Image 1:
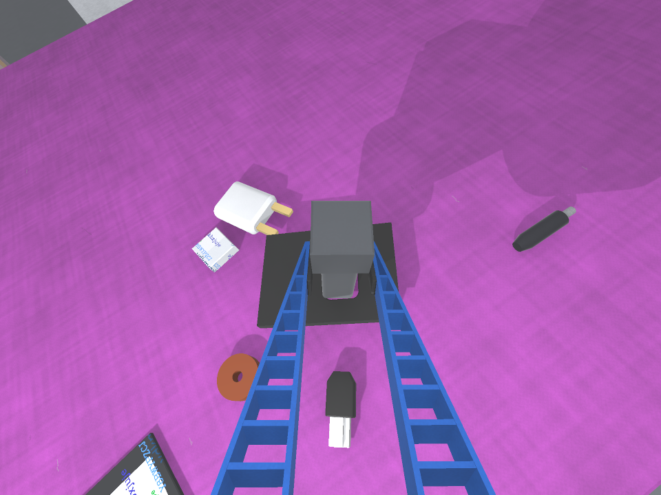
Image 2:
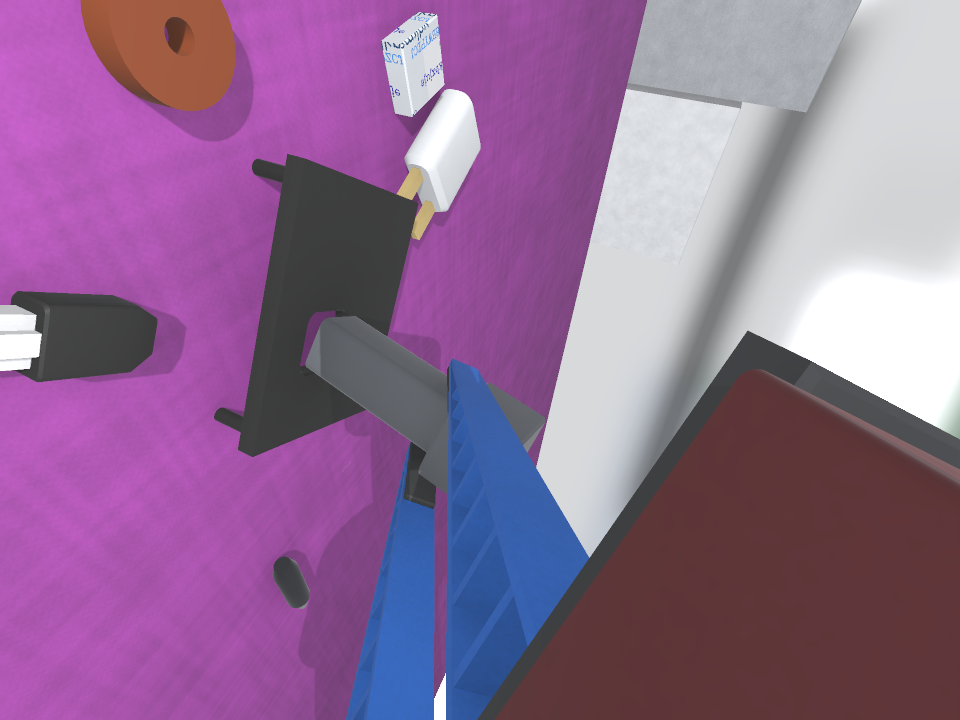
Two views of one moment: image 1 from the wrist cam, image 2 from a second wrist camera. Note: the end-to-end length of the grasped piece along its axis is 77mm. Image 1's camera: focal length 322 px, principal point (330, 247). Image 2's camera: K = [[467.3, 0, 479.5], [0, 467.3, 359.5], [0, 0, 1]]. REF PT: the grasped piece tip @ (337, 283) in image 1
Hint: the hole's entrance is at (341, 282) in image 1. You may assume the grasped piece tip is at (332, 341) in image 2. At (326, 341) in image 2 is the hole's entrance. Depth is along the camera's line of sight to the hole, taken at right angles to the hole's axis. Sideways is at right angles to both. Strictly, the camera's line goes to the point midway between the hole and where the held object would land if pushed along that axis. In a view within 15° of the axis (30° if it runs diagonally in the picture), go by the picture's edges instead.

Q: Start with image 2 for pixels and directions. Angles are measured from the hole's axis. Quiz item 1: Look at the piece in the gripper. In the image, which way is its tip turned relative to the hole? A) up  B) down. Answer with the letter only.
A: A
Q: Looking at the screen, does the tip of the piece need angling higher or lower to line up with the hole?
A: Lower
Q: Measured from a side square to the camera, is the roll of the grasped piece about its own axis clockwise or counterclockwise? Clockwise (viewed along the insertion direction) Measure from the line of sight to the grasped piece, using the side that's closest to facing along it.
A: Counterclockwise
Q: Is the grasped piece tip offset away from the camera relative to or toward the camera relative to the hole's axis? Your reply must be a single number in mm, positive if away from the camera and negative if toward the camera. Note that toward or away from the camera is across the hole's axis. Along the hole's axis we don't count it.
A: -2.7
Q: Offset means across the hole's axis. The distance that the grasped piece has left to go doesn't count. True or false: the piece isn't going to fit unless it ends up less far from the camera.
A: False
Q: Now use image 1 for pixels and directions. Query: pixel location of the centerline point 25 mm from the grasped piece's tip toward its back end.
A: (338, 269)
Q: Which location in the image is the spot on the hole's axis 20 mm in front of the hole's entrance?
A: (335, 270)
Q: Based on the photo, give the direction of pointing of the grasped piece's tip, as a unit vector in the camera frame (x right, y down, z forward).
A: [0.00, 0.44, 0.90]
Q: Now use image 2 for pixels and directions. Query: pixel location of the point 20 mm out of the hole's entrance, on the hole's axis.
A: (373, 360)
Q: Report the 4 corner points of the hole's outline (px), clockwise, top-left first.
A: (311, 313), (351, 310), (339, 366), (299, 375)
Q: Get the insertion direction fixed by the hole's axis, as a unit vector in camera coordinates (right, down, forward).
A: [-0.90, -0.33, 0.28]
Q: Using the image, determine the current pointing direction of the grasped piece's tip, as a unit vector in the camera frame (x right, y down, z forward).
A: [-0.82, -0.51, 0.26]
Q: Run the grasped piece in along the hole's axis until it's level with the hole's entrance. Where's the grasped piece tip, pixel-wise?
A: (323, 337)
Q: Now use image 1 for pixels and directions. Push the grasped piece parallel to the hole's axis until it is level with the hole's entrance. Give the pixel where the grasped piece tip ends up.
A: (338, 285)
